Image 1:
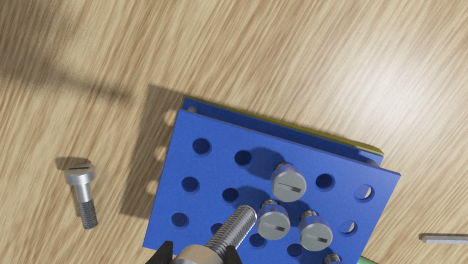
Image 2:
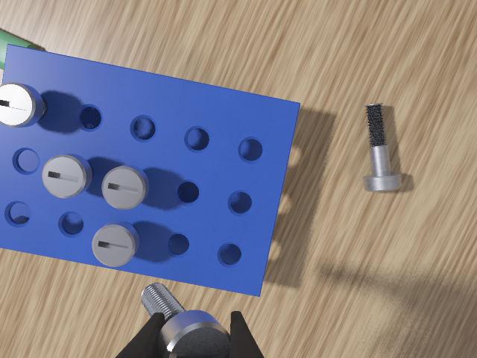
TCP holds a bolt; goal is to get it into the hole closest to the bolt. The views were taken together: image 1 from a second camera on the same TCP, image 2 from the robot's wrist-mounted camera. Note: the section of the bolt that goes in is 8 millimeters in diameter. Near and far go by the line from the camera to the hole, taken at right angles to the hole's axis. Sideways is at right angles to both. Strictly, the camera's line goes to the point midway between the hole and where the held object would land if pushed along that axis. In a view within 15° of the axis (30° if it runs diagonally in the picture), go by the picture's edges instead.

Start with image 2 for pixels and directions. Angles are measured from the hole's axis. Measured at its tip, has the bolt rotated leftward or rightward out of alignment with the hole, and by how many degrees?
Leftward, 21°
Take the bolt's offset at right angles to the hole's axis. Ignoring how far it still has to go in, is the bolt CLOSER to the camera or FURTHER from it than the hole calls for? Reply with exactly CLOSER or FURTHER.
FURTHER
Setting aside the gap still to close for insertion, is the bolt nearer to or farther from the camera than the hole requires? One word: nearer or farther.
farther
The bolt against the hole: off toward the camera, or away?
away
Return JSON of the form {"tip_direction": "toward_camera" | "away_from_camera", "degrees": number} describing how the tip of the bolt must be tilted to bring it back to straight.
{"tip_direction": "toward_camera", "degrees": 12}
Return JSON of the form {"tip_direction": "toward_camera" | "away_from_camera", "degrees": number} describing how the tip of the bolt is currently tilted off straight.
{"tip_direction": "away_from_camera", "degrees": 12}
